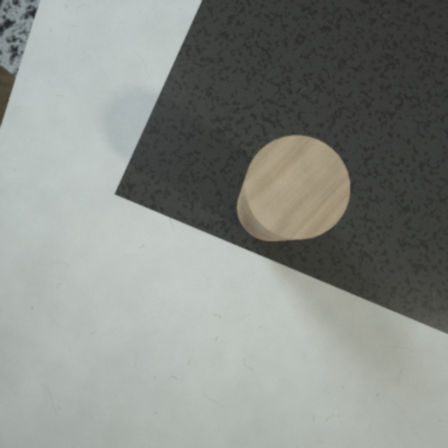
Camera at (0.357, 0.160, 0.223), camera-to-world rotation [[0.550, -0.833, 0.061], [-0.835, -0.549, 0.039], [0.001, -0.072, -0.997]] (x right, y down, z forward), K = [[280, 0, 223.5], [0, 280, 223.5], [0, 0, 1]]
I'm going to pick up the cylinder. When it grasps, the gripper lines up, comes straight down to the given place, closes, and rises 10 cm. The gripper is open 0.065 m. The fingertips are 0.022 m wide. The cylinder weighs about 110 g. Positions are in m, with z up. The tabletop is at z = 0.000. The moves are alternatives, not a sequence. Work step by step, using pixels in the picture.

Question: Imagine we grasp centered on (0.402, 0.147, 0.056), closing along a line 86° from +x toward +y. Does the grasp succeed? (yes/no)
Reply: Open fingertips: (238, 162) and (326, 227)
Their height above the table: 0.056 m
Way in: clear.
The fingers overlap it by 0.027 m from their tips.
Width at the pads: 0.052 m
Once gripped, the pads press on it head-on.
Weight: about 110 g
Center of mass: (280, 199), 0.000 m horizontally from the middle of where it's gripped
The pads can hold that.
Answer: yes

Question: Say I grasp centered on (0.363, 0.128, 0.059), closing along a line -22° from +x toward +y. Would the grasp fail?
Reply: Open fingertips: (229, 298) and (321, 235)
Their height above the table: 0.059 m
Way in: a finger hits the cylinder at (335, 223).
Answer: Yes

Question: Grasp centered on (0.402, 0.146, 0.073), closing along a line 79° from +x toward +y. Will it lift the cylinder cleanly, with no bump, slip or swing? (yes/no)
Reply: Open fingertips: (249, 148) and (335, 231)
Their height above the table: 0.073 m
Way in: clear.
The fingers overlap it by 0.010 m from their tips.
Width at the pads: 0.052 m
Once gripped, the pads press on it head-on.
Weight: about 110 g
Center of mass: (280, 199), 0.000 m horizontally from the middle of where it's gripped
The pads can hold that.
Answer: yes
